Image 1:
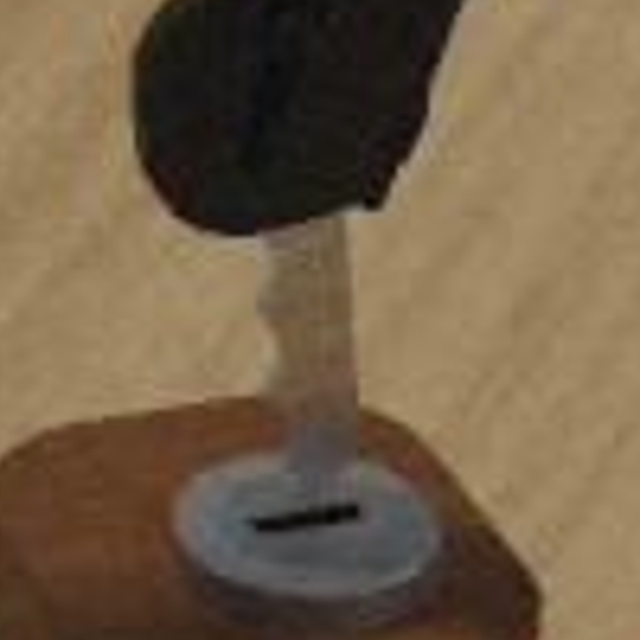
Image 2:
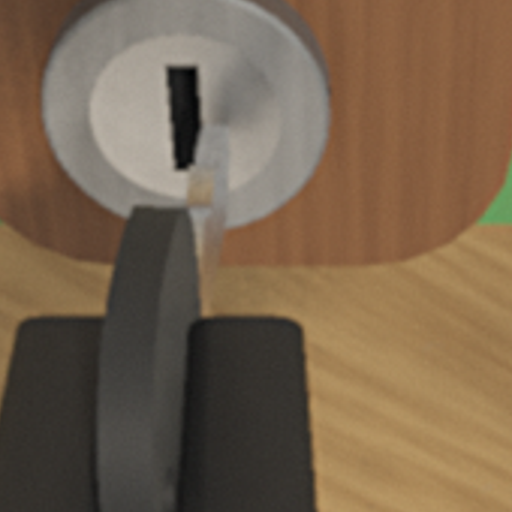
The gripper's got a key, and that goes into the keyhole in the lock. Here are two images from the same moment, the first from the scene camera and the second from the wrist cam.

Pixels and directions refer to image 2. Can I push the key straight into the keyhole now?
No. Swing the key's back end 3° right and 8° away from the camera, pivoting on its tip. Move the key 3 mm left and 1 mm towards the camera. Then push it straight in.
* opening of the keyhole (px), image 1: (307, 519)
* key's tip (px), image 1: (309, 487)
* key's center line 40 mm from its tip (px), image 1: (281, 82)
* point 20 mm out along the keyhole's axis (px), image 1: (323, 311)
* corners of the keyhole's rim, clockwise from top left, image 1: (247, 520), (354, 503), (366, 519), (258, 536)
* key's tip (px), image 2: (217, 141)
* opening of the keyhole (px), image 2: (185, 118)
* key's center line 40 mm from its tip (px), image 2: (157, 432)
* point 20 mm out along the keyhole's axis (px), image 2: (165, 275)
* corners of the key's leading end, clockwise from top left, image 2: (204, 125), (228, 125), (229, 157), (206, 156)
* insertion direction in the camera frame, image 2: [0.00, -0.67, 0.74]
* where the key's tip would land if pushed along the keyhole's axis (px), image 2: (218, 131)
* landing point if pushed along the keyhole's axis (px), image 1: (308, 502)
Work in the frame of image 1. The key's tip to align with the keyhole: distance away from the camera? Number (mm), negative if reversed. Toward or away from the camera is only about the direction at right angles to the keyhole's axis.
-3
